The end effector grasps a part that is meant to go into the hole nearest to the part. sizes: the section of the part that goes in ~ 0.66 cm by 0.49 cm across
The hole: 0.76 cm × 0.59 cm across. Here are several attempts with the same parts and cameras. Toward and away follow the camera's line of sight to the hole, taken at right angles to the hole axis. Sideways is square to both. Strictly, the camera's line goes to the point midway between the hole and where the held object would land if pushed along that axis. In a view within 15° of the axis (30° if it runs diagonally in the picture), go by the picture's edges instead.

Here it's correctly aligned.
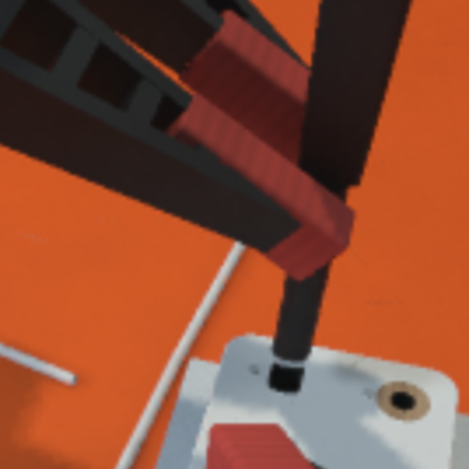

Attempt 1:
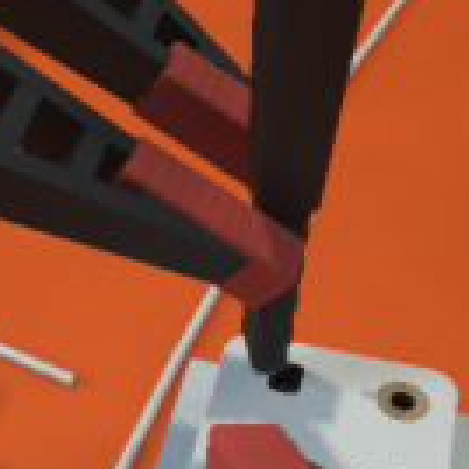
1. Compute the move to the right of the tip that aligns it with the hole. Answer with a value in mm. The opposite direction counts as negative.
4.5
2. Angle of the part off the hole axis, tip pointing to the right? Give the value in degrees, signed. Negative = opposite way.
2
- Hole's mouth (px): x=285, y=376
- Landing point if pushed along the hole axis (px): x=260, y=372
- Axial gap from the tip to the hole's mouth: 3.2 mm
